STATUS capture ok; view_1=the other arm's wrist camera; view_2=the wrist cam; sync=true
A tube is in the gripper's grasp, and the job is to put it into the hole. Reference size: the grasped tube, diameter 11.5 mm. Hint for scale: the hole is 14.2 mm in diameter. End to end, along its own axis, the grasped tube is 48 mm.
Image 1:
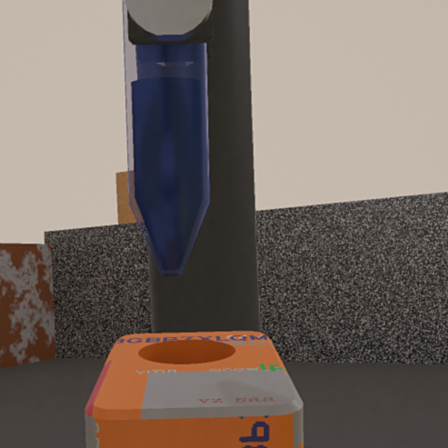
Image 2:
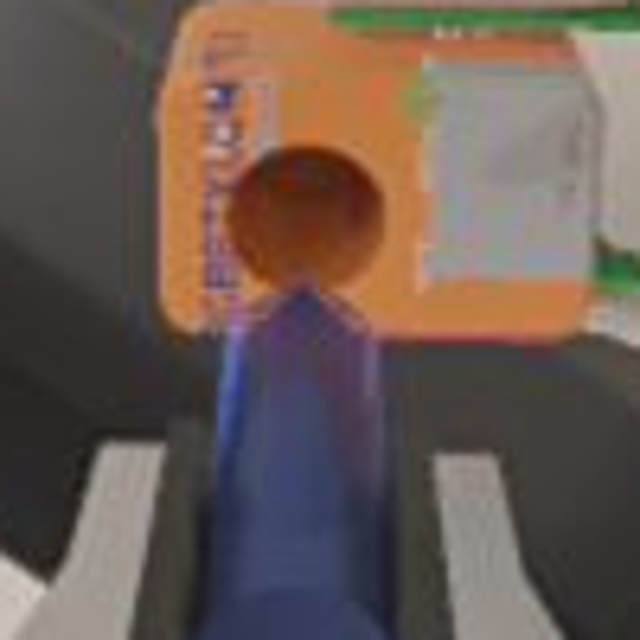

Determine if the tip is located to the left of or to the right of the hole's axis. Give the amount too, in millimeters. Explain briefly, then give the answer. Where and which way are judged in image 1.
Tip at (171, 274), hole at (186, 351)
Gap along the axis ≈ 11.2 mm
Pushed straight in, it lands at (173, 351)
Its miss has a component of 13.6 px to the left
Scale that way ≈ 6.92 px/mm
Offset = 13.6 / 6.92 = 2.0 mm
Answer: 2.0 mm left

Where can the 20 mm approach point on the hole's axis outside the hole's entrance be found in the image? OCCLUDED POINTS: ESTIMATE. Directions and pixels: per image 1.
(183, 212)

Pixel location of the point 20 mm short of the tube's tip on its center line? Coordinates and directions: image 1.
(167, 133)

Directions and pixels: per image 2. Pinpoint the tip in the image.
(303, 297)

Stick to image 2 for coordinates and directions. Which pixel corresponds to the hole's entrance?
(305, 221)

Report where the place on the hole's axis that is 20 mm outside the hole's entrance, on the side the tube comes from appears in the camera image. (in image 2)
(302, 324)

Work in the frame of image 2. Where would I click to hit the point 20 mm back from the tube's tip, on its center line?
(299, 421)

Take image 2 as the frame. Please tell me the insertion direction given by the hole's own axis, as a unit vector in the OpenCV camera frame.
[0.00, -0.37, 0.93]

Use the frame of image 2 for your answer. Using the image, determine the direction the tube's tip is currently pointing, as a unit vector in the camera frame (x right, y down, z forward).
[0.00, -0.37, 0.93]

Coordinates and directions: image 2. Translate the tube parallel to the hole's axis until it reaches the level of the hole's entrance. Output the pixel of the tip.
(305, 242)
